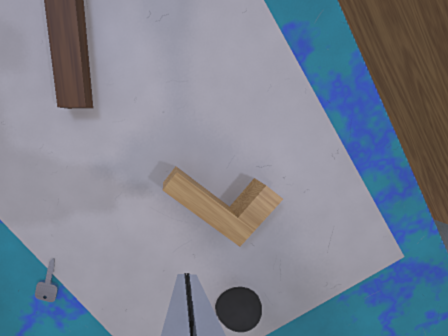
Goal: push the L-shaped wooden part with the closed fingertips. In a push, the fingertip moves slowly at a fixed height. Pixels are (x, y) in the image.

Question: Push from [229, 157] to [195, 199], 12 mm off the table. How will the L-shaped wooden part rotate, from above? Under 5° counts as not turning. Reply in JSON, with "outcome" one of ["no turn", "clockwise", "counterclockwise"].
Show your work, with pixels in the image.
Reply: In the image, it goes mostly down.
The center of mass is at [221, 204].
The push's line passes left of the center of mass.
Pushing down, left of the center of mass, turns it counterclockwise.
Answer: {"outcome": "counterclockwise"}
